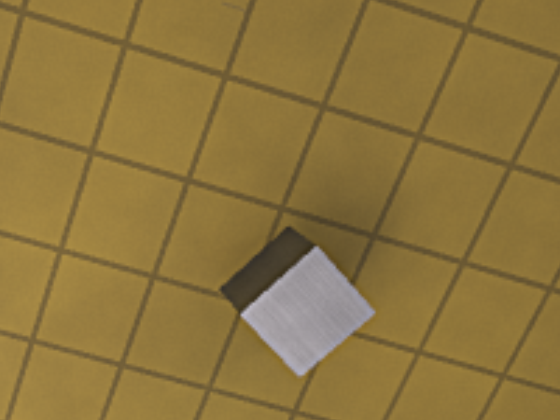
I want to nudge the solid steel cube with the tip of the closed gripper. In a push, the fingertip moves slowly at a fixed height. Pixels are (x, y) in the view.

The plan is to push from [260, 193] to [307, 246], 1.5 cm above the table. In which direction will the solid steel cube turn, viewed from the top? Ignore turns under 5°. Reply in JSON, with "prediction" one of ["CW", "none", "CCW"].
{"prediction": "CW"}
